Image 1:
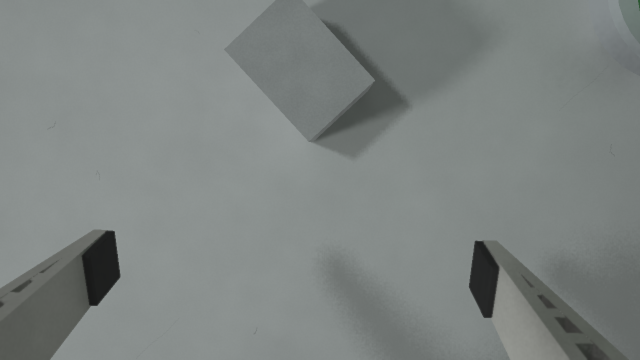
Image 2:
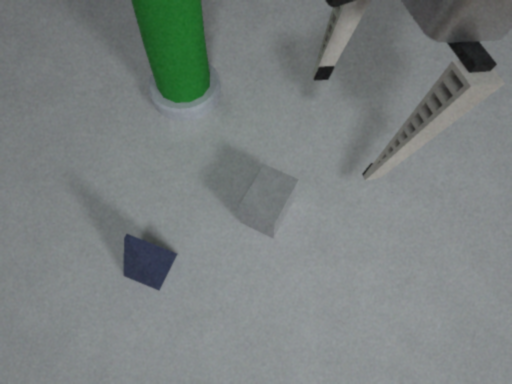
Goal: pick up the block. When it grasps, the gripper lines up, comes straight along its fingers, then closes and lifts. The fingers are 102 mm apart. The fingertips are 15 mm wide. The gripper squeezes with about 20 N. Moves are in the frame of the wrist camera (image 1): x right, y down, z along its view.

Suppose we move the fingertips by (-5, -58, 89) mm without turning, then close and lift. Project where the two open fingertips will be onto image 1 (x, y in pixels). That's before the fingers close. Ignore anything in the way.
(185, 102) and (402, 107)

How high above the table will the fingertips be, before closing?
30 mm

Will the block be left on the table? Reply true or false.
true

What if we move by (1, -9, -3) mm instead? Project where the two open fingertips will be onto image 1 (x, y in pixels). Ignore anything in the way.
(119, 225) and (479, 234)

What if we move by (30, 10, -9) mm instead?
(213, 297) and (593, 308)

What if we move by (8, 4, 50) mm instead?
(191, 244) and (452, 251)

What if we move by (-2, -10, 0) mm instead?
(109, 219) and (462, 228)

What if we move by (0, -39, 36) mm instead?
(159, 131) and (440, 138)

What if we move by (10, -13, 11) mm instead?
(164, 208) and (492, 216)

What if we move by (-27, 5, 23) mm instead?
(65, 259) and (368, 268)
